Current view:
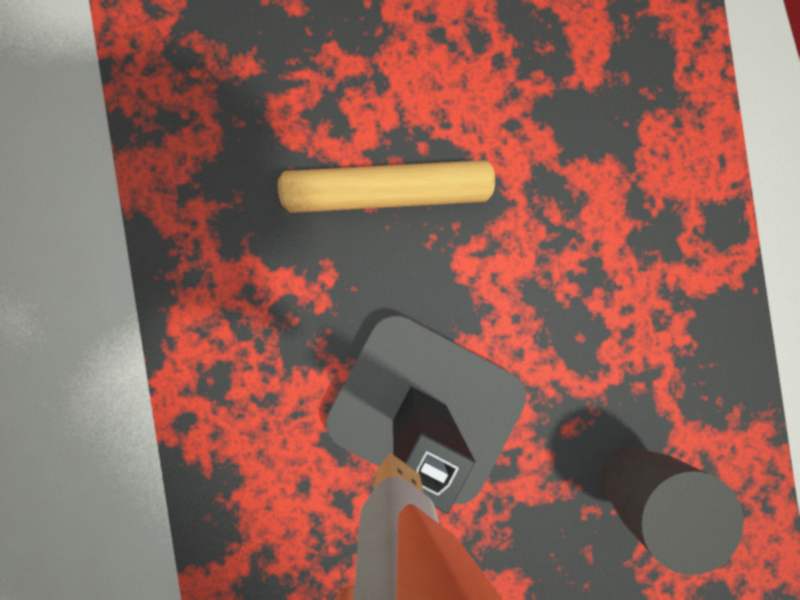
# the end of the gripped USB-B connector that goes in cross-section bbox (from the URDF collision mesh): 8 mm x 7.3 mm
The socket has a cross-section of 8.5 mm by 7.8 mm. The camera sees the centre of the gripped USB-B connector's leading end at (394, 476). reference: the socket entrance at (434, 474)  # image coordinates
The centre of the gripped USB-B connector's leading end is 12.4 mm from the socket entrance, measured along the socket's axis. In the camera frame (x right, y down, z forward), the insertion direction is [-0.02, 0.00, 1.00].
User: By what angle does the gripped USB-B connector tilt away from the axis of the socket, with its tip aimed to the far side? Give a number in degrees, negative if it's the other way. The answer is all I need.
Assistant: -1

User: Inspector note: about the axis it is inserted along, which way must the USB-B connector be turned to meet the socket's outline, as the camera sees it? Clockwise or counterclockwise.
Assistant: counterclockwise

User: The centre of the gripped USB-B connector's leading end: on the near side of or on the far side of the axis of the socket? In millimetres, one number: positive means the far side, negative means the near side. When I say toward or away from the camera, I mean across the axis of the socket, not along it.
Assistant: -7.1

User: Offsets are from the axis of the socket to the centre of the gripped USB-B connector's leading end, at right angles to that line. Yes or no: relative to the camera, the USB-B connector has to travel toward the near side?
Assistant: No

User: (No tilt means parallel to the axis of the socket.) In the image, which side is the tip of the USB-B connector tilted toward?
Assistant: Left
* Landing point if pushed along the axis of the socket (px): (394, 451)
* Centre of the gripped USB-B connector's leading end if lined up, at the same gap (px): (441, 503)
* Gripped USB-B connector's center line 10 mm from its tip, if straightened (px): (394, 503)
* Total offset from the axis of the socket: 11.7 mm
